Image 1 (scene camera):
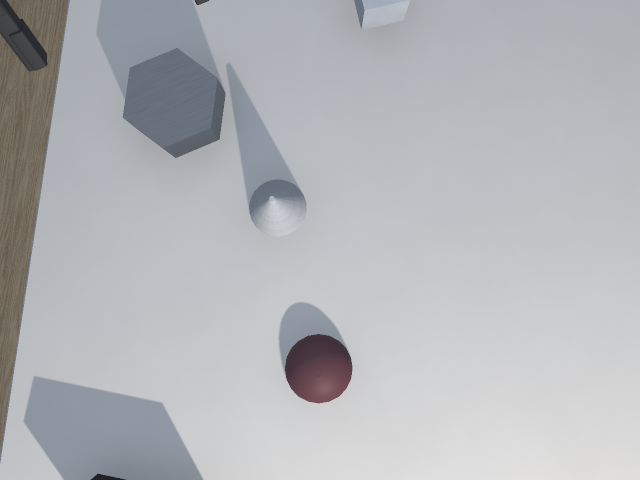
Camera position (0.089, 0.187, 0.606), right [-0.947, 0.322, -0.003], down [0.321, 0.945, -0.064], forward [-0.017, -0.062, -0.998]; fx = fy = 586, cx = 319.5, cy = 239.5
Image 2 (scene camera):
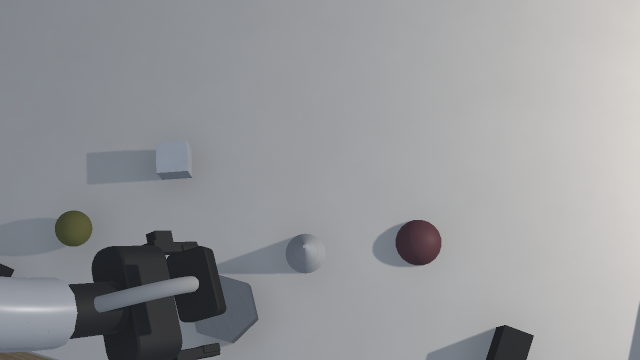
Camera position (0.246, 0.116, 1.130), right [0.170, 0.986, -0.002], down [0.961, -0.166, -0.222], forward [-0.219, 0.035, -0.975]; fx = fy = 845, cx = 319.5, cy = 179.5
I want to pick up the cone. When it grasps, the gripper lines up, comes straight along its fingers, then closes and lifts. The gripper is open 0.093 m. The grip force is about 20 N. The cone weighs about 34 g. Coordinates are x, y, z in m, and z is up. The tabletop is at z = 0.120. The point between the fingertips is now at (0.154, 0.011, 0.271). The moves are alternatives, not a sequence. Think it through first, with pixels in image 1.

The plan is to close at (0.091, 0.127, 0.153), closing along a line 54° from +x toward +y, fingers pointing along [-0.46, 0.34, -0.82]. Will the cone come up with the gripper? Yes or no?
Open fingertips: (275, 261) and (312, 148)
Their height above the table: 0.033 m
Way in: clear.
The fingers overlap it by 0.030 m from their tips.
They meet a corner or a slope.
That's too steep for friction to hold.
Answer: No

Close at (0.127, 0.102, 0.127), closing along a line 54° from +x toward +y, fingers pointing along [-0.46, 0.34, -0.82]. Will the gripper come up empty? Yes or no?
Open fingertips: (227, 248) and (262, 141)
Their height above the table: 0.007 m
Way in: clear.
Between the pads: nothing. They close 0.004 m short of it.
Answer: Yes
